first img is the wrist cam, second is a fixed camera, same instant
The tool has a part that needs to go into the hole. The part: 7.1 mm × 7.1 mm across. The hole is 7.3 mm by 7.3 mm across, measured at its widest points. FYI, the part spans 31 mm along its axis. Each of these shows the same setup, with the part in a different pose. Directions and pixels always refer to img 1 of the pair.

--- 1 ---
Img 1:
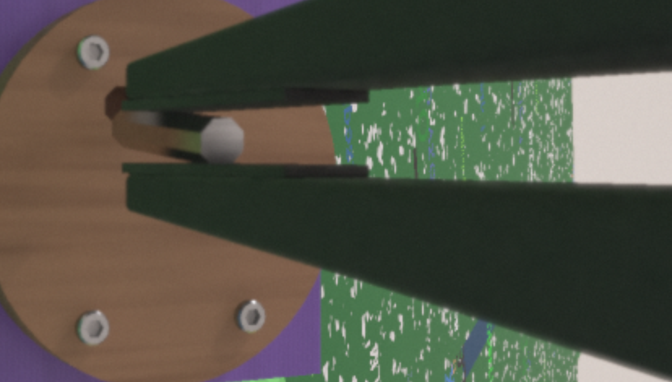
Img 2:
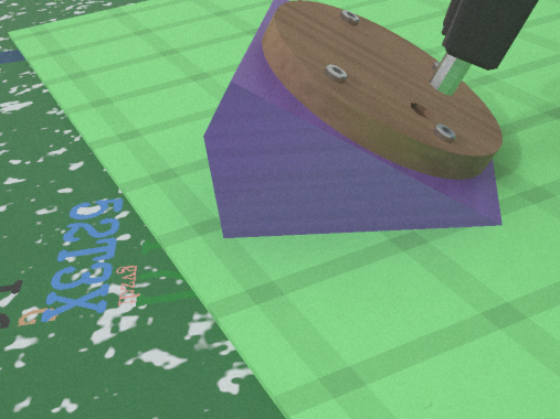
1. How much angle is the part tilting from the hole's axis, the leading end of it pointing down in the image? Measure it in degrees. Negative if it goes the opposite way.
-5

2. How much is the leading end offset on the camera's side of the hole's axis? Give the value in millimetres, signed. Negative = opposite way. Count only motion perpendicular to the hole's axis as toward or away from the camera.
+2.0
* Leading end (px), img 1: [130, 127]
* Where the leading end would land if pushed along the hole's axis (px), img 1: [114, 128]
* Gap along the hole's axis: 6.7 mm

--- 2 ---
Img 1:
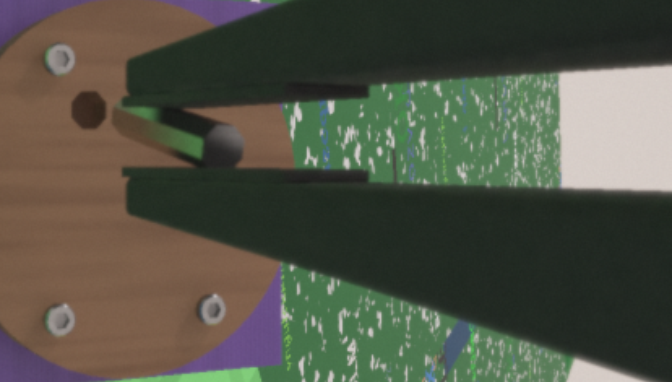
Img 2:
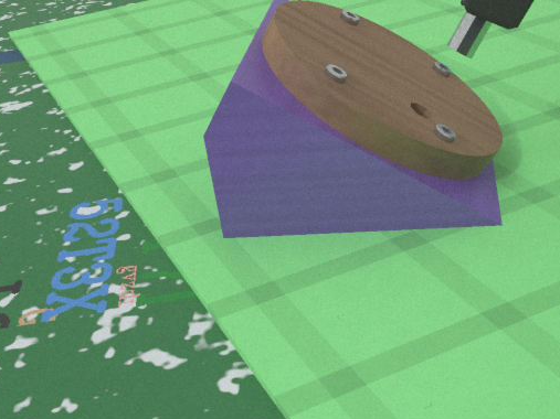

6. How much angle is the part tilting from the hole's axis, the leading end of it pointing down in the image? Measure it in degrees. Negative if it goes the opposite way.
-11

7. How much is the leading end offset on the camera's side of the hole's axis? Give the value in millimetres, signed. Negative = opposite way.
+0.3
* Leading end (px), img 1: [130, 115]
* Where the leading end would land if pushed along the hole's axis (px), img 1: [88, 118]
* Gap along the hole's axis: 18.6 mm
